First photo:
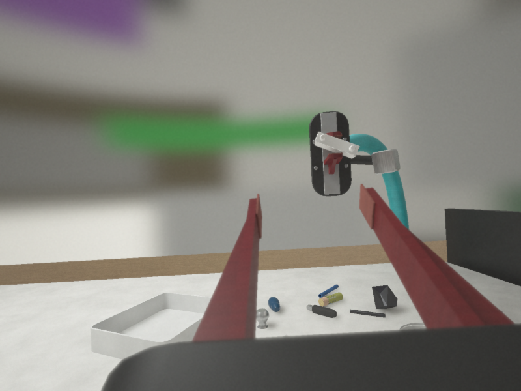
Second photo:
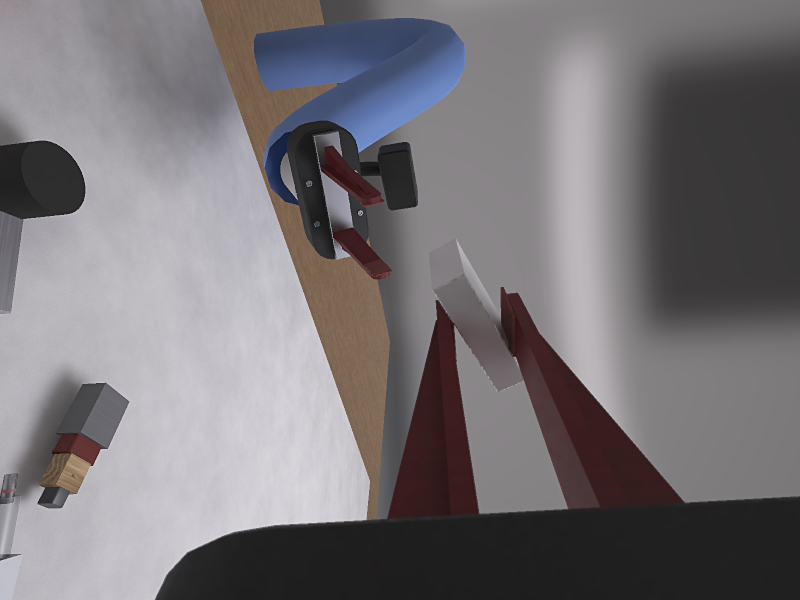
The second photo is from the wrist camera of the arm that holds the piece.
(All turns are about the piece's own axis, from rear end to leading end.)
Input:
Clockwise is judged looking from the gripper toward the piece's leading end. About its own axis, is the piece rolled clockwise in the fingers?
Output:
no

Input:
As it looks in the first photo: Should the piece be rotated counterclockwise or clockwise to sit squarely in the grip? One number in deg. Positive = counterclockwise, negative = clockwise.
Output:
24.6

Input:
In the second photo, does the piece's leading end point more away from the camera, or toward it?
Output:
away
